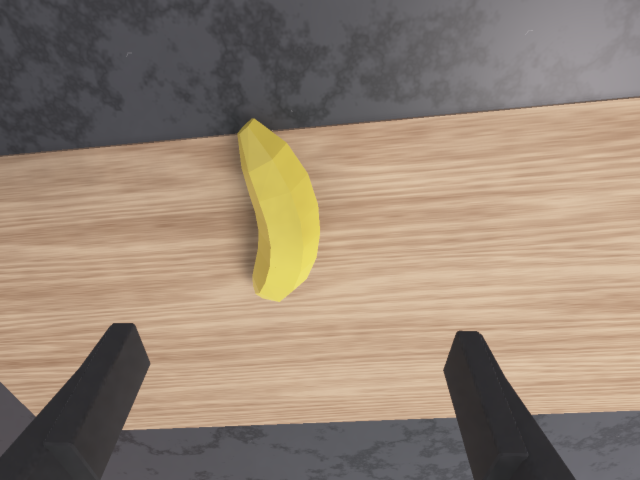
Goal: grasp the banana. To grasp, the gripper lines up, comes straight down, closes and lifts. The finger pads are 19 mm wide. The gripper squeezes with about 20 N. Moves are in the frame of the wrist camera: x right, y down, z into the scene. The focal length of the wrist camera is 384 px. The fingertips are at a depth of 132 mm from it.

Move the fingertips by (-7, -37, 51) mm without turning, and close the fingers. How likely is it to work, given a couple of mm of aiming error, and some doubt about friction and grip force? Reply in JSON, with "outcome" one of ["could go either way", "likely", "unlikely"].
{"outcome": "could go either way"}

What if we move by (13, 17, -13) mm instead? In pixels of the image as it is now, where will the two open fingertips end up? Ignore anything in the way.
(167, 410) and (506, 418)

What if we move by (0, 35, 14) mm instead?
(160, 425) and (436, 431)
